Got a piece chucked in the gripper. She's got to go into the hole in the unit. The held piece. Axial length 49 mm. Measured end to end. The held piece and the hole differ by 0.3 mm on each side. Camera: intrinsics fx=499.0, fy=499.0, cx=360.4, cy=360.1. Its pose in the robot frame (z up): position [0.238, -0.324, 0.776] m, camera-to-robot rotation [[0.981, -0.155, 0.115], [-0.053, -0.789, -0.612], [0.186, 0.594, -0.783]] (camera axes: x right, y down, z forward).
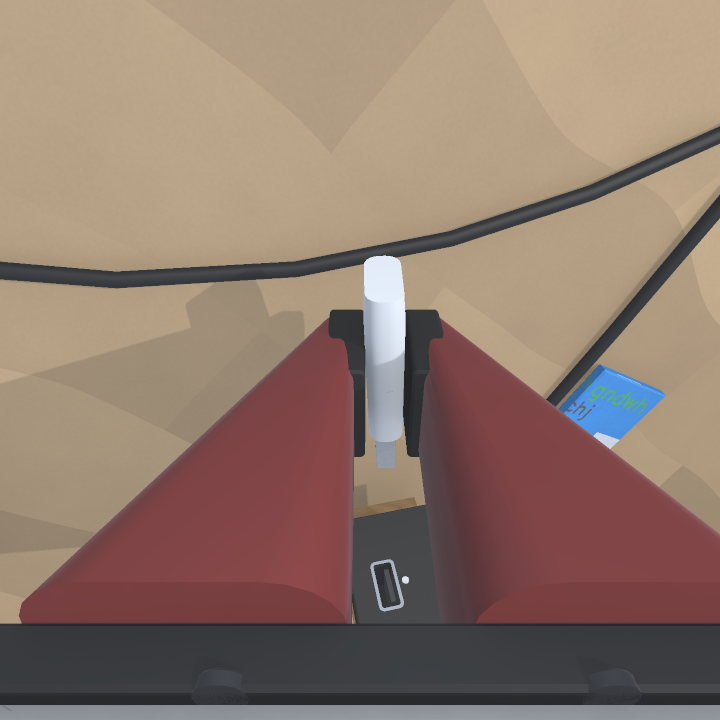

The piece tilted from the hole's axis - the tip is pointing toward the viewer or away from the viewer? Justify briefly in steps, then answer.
Tip at (385, 447)
30 mm back along its center line: (384, 358)
If it were straight, that would be at (381, 347)
The difference has a component of 9.5 px toward the viewer
At about 2.96 px/mm, that's 9.5 / 2.96 = 3.2 mm
Its rear end leans asin(3.2 / 30) = 6° that way, so its tip points away from the viewer
Answer: away

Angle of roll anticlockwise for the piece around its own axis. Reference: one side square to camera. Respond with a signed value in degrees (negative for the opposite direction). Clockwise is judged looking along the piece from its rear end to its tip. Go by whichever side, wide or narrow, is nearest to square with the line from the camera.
2

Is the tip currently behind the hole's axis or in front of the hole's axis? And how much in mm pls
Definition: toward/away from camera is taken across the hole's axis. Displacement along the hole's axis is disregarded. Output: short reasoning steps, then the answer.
Tip at (385, 447), hole at (386, 584)
Gap along the axis ≈ 44.0 mm
Pushed straight in, it lands at (388, 548)
Its miss has a component of 35.4 px away from the viewer
Scale that way ≈ 3.26 px/mm
Offset = 35.4 / 3.26 = 10.9 mm
Answer: behind, 10.9 mm

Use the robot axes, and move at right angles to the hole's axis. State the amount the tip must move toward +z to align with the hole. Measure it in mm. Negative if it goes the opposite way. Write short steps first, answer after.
Move to the right ≈ -0.9 mm, along [0.98, 0.00, 0.19]
Move away from the viewer ≈ -10.8 mm, along [0.19, 0.00, -0.98]
z: -0.9 × 0.19 + -10.8 × -0.98 = 10.4 mm
Answer: 10.4

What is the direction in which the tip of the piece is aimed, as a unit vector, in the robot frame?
[0.01, -0.99, -0.11]

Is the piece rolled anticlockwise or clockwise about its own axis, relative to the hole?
clockwise

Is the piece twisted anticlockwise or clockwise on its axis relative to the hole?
clockwise

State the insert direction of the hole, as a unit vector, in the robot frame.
[0.00, -1.00, 0.00]

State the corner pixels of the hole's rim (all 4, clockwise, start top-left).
(373, 565), (390, 561), (401, 604), (382, 608)

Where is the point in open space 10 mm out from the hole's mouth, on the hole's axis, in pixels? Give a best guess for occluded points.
(385, 565)

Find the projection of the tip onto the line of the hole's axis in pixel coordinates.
(382, 483)
